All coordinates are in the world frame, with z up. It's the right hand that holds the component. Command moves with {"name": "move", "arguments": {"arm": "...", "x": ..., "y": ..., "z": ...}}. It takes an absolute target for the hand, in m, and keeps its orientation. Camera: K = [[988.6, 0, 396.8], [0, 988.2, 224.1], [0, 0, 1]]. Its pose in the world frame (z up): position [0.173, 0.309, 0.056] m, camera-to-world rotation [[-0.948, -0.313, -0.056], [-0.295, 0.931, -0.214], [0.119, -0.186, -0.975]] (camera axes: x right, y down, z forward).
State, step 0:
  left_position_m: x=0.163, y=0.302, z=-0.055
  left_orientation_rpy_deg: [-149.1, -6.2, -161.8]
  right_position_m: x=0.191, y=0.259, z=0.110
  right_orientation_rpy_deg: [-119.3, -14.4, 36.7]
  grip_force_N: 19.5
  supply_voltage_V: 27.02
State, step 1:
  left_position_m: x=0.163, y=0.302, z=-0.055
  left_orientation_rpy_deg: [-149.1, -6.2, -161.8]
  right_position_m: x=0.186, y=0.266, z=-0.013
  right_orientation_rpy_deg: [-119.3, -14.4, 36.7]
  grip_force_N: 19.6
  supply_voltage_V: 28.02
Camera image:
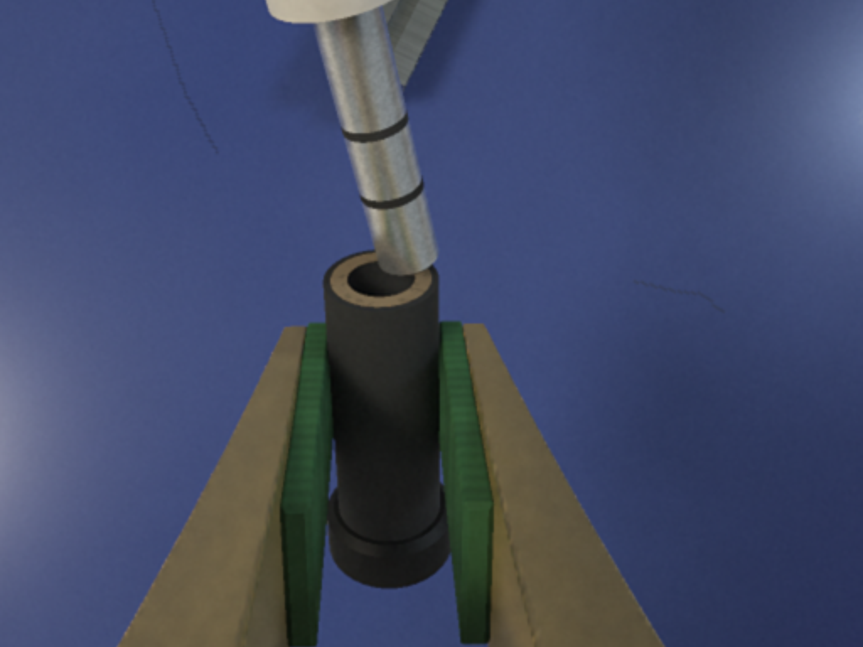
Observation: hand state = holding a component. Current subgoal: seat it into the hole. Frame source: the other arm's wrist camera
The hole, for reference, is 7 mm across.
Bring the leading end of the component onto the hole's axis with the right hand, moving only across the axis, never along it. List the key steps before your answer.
Now at x=0.186, y=0.266, z=-0.013
Move by x=0.003, y=0.002, z=0.001
x: 0.186 + 0.003 = 0.189
y: 0.266 + 0.002 = 0.268
z: -0.013 + 0.001 = -0.012
So: {"name": "move", "arguments": {"arm": "right", "x": 0.189, "y": 0.268, "z": -0.012}}
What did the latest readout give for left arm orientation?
[-149.1, -6.2, -161.8]
